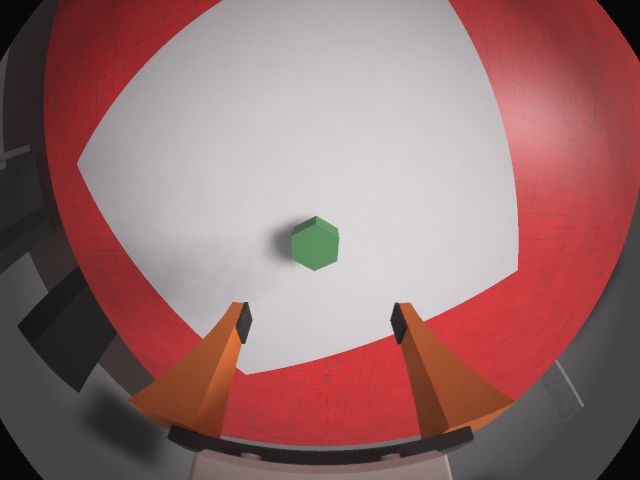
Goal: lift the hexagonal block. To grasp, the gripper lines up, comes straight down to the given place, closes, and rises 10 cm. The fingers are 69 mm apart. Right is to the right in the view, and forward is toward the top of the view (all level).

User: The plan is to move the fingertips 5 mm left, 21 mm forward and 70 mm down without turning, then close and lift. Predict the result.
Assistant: A finger catches its edge, and pushes it aside.

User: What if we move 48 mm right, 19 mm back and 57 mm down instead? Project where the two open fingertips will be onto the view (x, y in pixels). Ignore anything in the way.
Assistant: (340, 277) and (427, 274)

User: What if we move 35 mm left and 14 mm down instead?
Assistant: (200, 288) and (320, 294)
